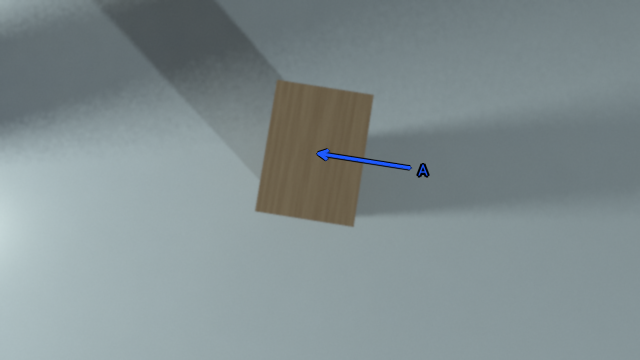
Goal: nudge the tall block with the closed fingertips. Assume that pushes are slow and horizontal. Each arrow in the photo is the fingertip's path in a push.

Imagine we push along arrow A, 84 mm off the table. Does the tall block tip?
Yes
